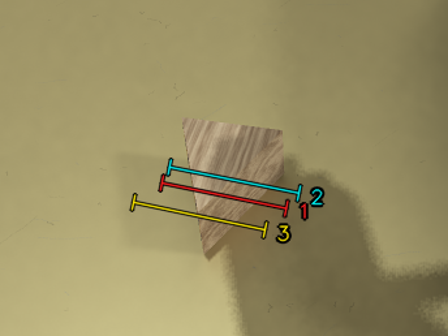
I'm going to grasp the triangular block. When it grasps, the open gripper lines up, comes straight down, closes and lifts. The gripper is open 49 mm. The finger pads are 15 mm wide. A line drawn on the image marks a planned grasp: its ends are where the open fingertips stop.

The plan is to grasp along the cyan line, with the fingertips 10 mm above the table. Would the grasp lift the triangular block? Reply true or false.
true
